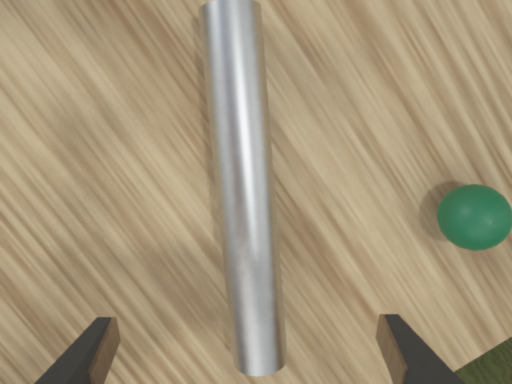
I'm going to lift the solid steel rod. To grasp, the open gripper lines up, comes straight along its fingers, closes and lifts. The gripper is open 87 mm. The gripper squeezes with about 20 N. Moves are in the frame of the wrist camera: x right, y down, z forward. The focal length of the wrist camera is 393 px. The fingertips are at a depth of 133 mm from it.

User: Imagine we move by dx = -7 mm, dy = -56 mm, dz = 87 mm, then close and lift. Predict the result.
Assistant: It slips out of the fingers as they lift.
